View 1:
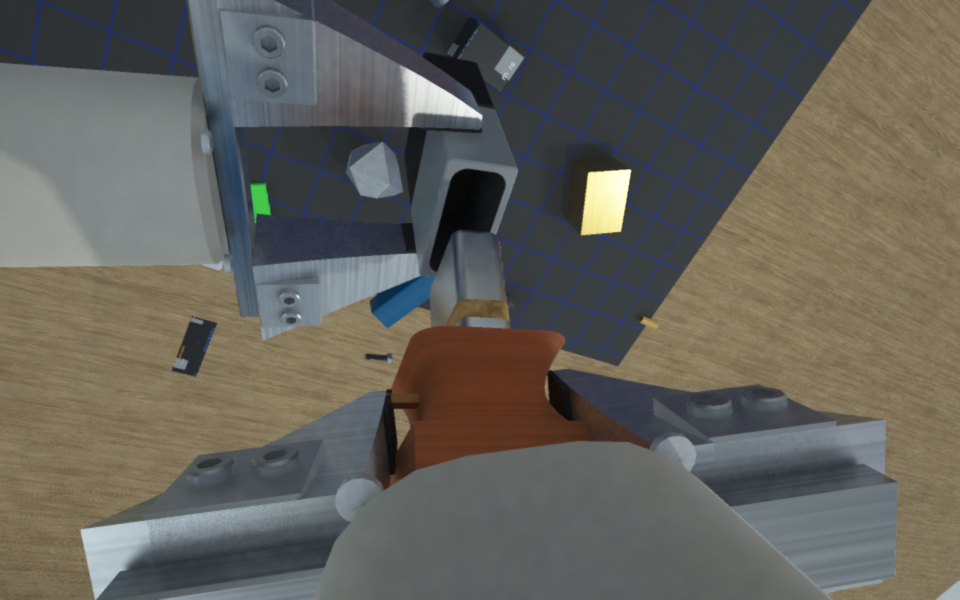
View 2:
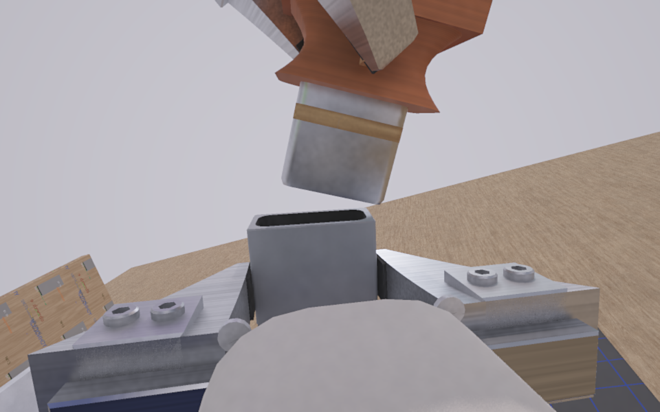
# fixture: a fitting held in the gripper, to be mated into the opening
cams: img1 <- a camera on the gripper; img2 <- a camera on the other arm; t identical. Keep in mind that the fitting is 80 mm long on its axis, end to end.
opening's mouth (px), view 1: [465, 226]
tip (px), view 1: [461, 265]
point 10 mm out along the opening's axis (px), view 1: [471, 251]
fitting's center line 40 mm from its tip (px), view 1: [474, 421]
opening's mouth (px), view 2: [311, 217]
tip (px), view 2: [331, 192]
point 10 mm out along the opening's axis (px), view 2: [309, 184]
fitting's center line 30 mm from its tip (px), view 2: [355, 89]
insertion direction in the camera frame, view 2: [0.05, 0.97, 0.22]
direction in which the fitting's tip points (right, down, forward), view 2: [-0.22, 0.95, 0.21]
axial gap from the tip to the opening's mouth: 7.5 mm
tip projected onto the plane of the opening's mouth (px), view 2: [332, 216]
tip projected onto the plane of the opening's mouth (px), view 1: [457, 245]
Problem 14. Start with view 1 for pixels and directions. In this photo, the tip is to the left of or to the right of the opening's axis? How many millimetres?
left, 3.0 mm
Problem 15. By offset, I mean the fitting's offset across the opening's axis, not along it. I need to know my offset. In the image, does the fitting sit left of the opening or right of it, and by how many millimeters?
Left of it, 3.0 mm
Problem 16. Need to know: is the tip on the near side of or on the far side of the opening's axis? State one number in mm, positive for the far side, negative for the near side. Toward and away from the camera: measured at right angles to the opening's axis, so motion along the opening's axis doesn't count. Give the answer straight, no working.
5.8
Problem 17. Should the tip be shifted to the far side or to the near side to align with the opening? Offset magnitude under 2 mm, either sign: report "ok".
near side
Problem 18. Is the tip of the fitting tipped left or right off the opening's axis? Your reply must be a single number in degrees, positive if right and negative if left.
6.4
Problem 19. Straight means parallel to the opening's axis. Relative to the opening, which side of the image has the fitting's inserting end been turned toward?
Right
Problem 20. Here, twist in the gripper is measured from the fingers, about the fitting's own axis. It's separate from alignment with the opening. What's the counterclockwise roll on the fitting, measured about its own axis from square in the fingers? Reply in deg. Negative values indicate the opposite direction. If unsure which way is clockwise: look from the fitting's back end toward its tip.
-13.4
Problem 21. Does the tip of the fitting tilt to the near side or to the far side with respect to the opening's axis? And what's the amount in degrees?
near side, 14.6°
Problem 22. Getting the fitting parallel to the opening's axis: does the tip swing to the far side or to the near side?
far side
